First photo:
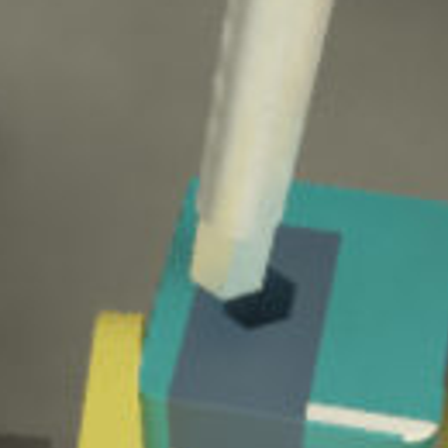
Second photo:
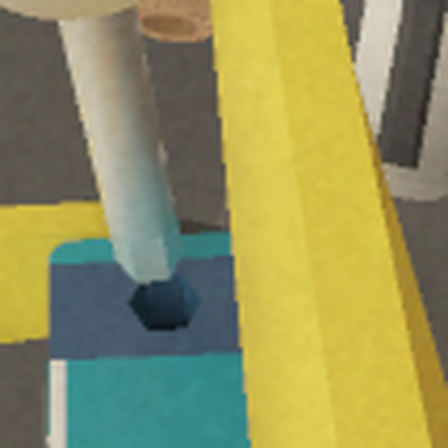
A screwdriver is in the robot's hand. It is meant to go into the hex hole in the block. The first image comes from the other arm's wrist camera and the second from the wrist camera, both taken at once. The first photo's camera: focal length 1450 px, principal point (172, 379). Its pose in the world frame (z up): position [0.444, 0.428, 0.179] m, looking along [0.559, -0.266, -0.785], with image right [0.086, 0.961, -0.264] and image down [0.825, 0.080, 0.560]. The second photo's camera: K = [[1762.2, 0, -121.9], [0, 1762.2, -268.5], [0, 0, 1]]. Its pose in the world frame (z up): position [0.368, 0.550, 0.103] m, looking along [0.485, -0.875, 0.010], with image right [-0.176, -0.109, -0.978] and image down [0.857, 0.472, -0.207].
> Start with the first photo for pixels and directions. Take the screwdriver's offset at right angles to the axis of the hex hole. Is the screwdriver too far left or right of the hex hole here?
left

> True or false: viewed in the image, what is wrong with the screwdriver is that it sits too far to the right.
False

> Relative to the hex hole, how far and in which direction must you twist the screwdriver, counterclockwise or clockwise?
Twist it 5° clockwise.

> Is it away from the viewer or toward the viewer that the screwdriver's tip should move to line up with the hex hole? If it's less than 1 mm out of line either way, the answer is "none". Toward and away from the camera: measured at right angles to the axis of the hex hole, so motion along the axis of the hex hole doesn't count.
none

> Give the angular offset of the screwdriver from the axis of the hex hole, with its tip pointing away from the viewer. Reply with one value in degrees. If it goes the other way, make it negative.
+3

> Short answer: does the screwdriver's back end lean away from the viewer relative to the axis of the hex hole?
No

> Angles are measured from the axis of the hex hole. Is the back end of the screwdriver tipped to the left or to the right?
right

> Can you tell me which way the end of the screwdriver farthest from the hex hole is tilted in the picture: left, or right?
Right

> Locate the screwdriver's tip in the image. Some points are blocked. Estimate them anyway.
(226, 269)

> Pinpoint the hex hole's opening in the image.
(256, 296)

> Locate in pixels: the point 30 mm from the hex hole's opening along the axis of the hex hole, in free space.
(258, 74)

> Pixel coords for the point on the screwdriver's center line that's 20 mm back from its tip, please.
(254, 132)

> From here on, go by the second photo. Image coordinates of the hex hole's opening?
(164, 302)

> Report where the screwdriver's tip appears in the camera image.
(149, 256)

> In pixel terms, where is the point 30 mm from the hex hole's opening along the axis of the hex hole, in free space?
(139, 129)

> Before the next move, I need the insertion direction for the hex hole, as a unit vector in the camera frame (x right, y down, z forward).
[0.18, 0.80, 0.57]

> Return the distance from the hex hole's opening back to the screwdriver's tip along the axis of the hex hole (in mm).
5.0

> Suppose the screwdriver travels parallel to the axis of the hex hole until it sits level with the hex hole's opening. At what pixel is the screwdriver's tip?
(153, 283)

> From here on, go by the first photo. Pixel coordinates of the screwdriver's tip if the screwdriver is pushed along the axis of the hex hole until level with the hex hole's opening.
(227, 301)

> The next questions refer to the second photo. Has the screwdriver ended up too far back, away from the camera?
Yes

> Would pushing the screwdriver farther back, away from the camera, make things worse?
Yes
